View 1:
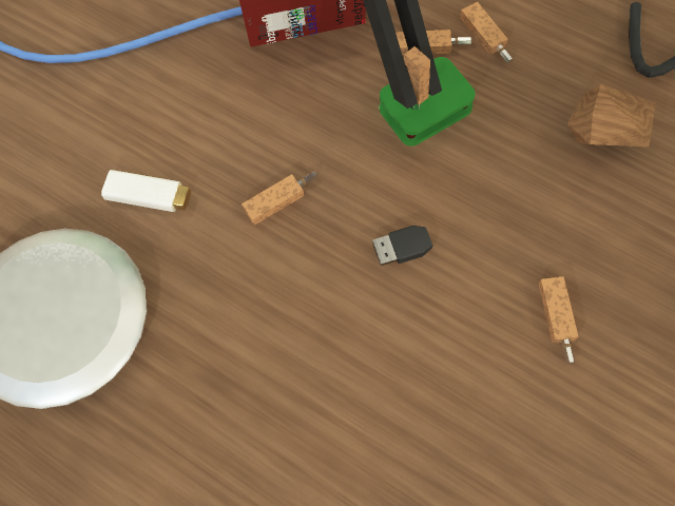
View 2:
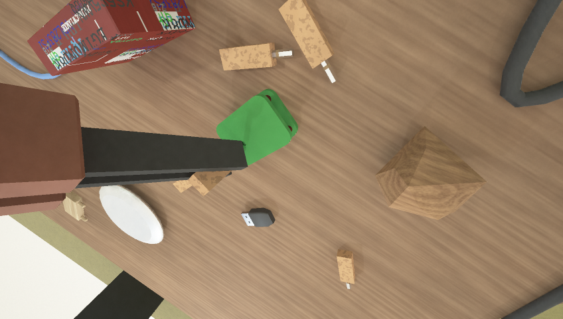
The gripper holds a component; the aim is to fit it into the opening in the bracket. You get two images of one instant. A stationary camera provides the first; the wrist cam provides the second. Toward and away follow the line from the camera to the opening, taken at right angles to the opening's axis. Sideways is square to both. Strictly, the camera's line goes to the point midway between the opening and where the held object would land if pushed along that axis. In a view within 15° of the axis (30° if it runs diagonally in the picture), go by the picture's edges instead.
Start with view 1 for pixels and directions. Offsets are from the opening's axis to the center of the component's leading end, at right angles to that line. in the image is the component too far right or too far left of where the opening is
too far right
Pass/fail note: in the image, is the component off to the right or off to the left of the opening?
Off to the right
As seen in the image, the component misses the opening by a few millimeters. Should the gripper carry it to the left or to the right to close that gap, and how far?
To the left, 1.2 mm
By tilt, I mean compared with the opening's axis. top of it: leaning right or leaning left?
left
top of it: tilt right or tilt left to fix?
right
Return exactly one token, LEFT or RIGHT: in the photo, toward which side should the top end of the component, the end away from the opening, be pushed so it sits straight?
RIGHT
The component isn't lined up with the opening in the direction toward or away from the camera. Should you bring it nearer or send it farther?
Farther
